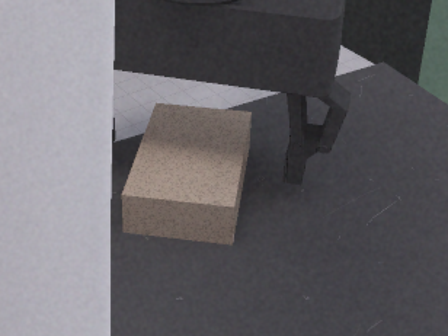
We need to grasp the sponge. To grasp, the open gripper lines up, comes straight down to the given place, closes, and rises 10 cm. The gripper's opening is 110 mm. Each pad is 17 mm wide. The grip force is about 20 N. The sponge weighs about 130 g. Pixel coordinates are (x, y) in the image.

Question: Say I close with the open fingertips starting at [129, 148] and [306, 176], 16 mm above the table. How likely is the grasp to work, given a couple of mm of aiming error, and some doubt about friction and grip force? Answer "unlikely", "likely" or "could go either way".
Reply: likely
